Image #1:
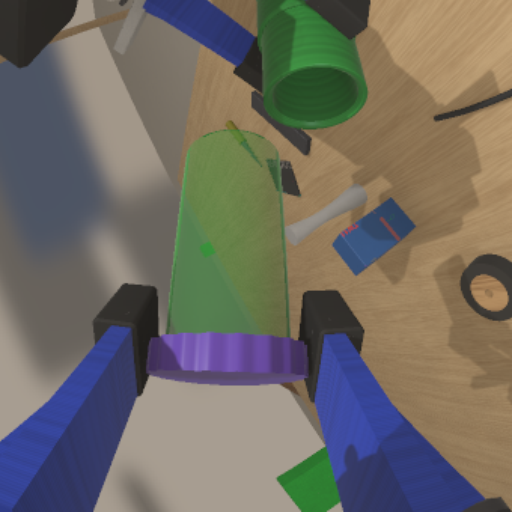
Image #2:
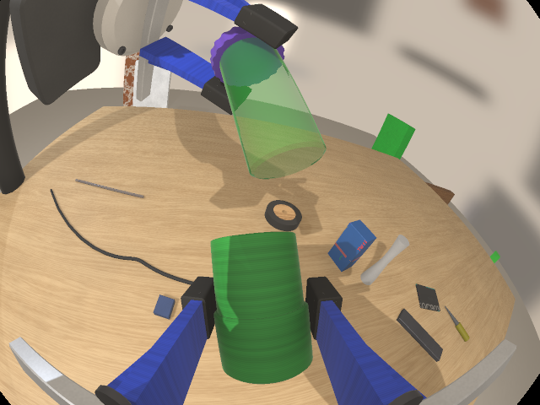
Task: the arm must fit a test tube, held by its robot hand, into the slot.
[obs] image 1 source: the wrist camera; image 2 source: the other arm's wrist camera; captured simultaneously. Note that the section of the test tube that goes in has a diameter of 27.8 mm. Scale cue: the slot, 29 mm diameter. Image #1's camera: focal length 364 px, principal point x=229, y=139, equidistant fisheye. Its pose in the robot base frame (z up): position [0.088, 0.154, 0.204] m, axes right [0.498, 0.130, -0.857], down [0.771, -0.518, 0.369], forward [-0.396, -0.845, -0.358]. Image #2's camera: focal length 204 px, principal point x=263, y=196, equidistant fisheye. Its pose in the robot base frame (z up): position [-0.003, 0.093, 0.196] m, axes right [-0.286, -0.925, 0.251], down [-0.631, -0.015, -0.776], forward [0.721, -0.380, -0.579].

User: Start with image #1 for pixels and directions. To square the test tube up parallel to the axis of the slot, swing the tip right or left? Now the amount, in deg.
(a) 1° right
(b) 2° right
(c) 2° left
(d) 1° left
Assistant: b
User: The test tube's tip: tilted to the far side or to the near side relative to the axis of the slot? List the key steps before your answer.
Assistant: If it were straight, the test tube would be seen about 61° from end-on
It's seen about 50° from end-on
Its tail end leans 61 - 50 = 11° to the near side, so its tip points to the far side
Answer: far side
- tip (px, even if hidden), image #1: x=233, y=159
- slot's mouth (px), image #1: x=316, y=100
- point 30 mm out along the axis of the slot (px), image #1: x=325, y=184
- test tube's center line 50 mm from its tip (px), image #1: x=228, y=328
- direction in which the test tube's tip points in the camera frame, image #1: [0.03, -0.73, 0.68]
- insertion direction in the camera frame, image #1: [0.03, -0.85, 0.53]
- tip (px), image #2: x=289, y=164
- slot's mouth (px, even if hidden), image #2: x=253, y=238
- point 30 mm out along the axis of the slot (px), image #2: x=246, y=171
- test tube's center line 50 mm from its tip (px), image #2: x=252, y=67
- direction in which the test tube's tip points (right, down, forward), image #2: [0.28, 0.94, -0.21]
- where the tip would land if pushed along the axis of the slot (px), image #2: x=299, y=225
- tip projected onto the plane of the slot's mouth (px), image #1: x=234, y=103
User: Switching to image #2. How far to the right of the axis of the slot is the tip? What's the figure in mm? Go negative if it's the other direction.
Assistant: 16.8
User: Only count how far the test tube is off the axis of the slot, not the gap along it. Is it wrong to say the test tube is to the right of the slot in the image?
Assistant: No
